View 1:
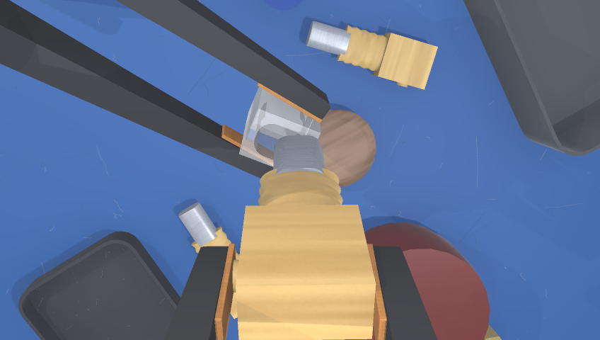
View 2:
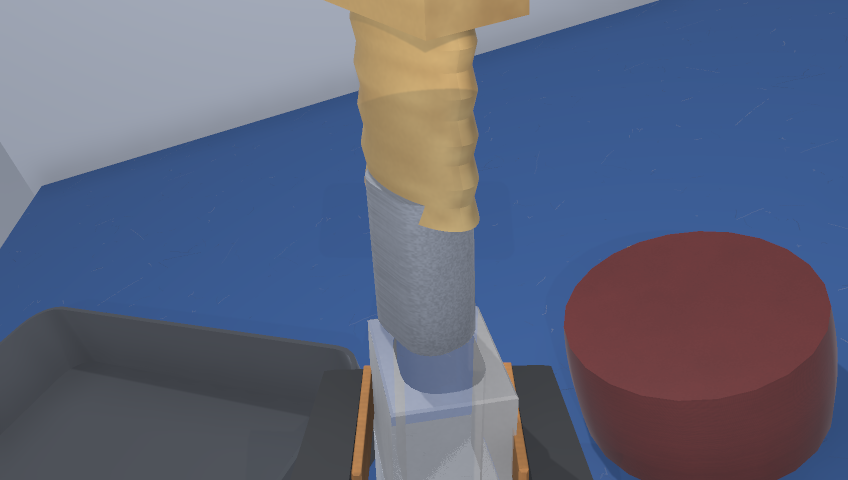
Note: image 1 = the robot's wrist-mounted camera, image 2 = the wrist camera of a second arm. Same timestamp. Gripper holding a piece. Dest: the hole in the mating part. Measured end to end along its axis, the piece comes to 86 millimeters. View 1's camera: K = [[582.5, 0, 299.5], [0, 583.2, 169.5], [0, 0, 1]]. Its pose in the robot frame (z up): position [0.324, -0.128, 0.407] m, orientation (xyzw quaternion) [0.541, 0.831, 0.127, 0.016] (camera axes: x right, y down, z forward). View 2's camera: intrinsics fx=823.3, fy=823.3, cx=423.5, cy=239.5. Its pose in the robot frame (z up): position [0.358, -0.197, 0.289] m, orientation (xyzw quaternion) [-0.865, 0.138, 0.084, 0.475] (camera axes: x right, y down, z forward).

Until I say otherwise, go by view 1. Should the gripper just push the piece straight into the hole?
Not yet. Twist the piece 23 degrees clockwise, as seen from its rear end. Shift the piece 6.7 mm left and 1.8 mm towards the camera. Then guide it straight in.
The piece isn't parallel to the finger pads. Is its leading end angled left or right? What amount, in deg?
Left, 1 degree
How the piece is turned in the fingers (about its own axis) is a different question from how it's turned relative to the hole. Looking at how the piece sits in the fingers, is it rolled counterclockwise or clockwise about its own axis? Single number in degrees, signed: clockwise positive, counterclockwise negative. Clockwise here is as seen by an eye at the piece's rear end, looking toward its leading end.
0
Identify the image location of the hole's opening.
(279, 144)
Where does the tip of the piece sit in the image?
(298, 150)
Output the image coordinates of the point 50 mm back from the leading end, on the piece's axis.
(301, 226)
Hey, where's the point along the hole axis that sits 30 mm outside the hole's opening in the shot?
(275, 186)
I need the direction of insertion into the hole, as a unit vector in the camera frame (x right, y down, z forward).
[0.01, -0.46, 0.89]
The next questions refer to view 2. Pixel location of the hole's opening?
(438, 355)
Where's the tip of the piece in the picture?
(426, 325)
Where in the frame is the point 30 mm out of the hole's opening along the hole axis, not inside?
(438, 183)
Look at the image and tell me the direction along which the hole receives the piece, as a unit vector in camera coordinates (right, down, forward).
[0.01, 0.85, 0.52]
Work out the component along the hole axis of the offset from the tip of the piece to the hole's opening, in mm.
0.8 mm
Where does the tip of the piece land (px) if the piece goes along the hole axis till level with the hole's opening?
(426, 329)
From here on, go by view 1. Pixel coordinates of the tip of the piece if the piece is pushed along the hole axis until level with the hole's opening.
(298, 149)
